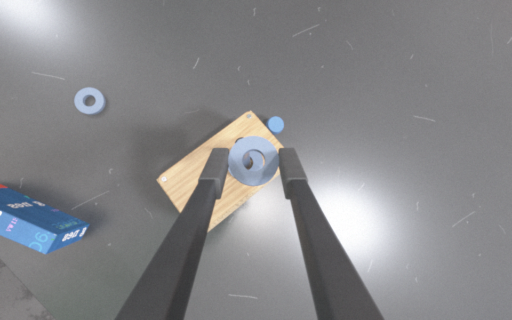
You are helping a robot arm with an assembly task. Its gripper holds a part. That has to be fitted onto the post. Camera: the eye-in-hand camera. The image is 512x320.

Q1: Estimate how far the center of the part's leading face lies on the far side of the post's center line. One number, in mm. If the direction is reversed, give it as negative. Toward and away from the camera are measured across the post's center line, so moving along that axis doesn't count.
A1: -13
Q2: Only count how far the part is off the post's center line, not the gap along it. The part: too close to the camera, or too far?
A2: Too close
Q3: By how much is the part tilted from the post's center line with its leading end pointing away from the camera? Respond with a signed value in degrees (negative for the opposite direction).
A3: 3
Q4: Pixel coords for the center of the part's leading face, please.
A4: (253, 161)
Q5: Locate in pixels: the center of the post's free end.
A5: (241, 143)
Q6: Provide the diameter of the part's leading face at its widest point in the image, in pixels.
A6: 49
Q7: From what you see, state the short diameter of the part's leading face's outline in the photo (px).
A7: 48
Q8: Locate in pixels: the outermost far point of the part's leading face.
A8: (250, 138)
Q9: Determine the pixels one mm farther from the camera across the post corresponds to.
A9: 1.6
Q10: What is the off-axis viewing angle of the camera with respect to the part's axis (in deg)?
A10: 12
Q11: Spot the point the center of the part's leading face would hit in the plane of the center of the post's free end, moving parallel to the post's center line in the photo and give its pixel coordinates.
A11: (253, 162)
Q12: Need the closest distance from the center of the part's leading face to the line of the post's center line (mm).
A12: 14
